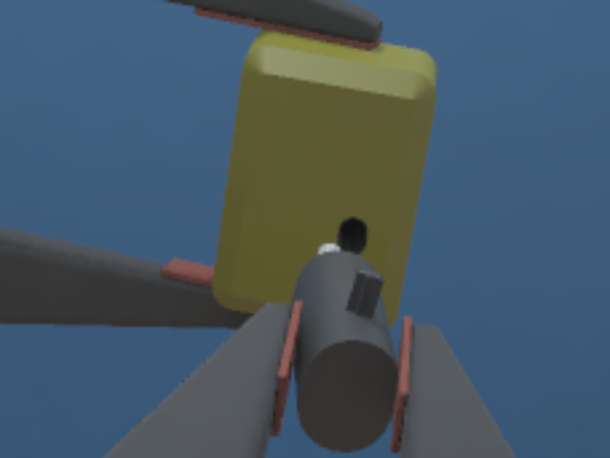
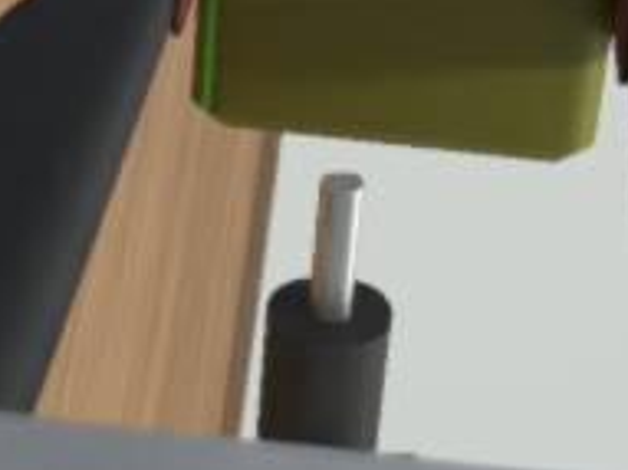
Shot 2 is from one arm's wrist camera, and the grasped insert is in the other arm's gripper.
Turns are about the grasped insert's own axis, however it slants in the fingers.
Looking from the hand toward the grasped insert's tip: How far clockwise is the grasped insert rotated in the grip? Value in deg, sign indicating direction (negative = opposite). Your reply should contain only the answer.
+8.7

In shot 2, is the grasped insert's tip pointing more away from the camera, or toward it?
toward
